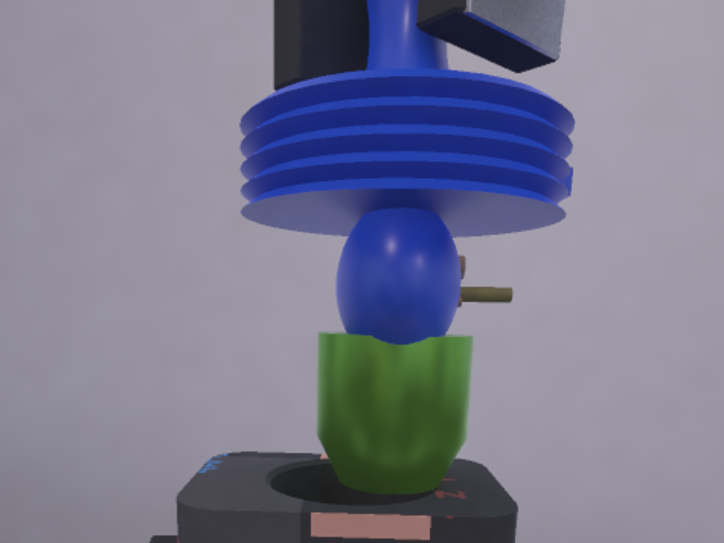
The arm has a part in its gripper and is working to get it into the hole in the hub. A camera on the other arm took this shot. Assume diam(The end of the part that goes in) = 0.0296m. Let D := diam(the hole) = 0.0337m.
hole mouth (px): [352, 478]
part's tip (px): [388, 480]
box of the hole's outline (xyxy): [270, 459, 434, 503]
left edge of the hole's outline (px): [271, 475]

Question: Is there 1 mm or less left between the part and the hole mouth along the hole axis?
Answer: yes
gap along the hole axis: 0.6 mm
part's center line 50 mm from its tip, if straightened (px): [400, 216]
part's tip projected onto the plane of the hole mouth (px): [388, 483]

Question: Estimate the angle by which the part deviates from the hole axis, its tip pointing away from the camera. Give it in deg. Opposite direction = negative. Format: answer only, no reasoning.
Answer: -1
